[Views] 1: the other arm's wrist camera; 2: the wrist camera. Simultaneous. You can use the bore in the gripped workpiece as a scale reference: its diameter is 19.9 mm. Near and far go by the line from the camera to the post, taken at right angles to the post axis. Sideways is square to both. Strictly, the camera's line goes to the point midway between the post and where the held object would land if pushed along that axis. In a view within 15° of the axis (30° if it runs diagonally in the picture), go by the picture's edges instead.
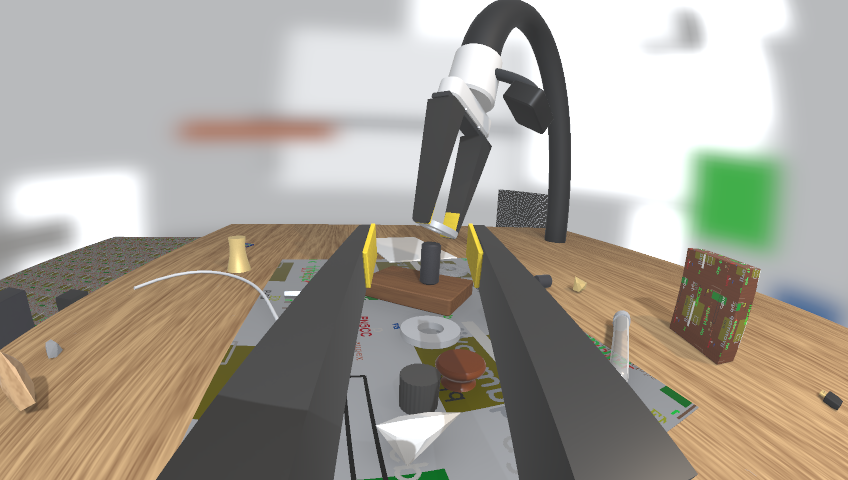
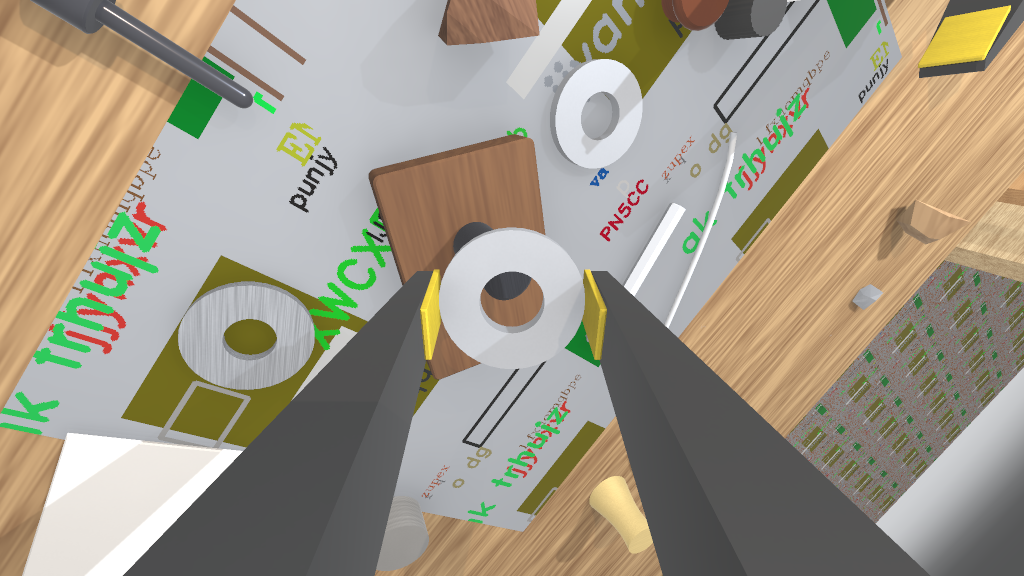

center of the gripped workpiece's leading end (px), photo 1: (434, 229)
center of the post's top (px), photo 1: (431, 243)
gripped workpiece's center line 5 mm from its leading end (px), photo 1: (436, 224)
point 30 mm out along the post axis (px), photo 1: (433, 211)
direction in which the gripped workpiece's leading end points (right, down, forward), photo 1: [-0.39, 0.92, -0.03]
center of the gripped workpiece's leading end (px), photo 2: (511, 297)
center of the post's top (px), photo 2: (510, 277)
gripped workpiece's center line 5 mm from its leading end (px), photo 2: (512, 302)
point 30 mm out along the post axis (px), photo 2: (551, 317)
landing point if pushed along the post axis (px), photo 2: (497, 282)
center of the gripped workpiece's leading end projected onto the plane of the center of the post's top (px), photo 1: (433, 242)
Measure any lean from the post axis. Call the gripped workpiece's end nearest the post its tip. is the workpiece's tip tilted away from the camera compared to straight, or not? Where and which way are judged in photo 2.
yes
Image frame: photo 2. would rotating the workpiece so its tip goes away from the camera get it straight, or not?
no
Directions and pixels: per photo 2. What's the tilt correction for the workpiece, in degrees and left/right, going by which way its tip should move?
11° left
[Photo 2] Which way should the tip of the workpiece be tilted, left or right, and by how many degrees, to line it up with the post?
Left, 11 degrees
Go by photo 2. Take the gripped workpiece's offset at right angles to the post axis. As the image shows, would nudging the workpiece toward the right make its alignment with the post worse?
No
